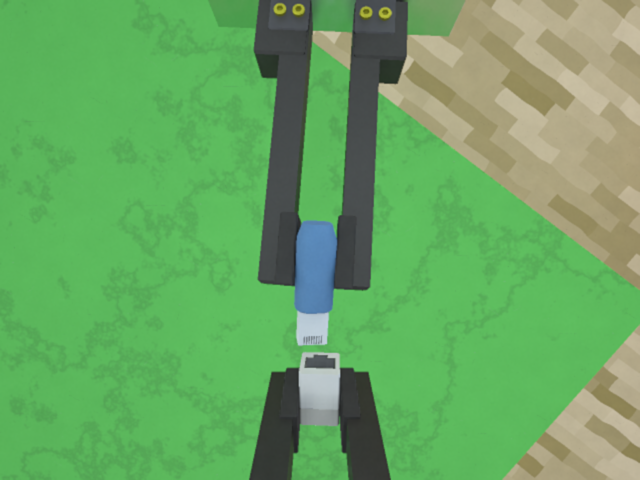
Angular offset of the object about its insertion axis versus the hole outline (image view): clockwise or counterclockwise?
counterclockwise

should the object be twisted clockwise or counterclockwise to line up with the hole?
clockwise

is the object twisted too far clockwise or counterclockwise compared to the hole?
counterclockwise

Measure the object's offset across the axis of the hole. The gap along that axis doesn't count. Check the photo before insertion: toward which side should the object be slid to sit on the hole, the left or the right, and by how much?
The right, 4 mm

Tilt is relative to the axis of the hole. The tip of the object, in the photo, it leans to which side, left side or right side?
left

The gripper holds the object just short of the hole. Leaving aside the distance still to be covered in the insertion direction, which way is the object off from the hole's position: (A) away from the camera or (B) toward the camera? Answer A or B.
B

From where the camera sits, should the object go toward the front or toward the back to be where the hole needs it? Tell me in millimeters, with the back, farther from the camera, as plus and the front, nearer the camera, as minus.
+2 mm
